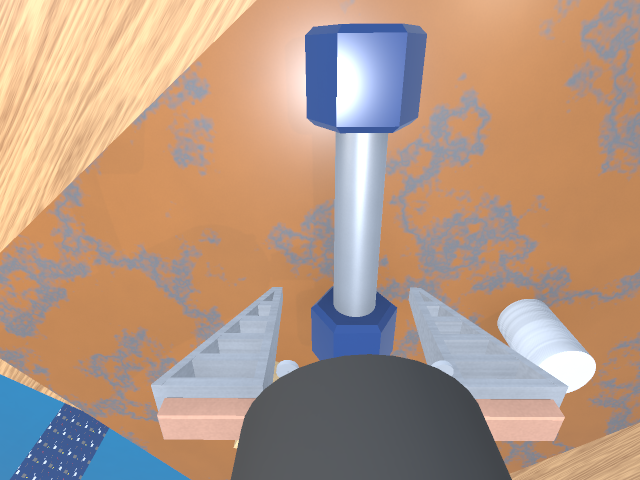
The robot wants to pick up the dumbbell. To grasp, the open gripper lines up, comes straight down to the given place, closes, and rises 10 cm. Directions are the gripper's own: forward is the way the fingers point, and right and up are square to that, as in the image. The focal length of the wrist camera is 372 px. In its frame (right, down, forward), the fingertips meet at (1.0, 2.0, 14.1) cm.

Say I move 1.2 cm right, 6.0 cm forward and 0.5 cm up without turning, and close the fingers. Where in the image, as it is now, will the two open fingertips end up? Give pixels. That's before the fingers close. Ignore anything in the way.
(315, 217) and (408, 218)

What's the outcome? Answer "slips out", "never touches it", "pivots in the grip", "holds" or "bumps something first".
holds
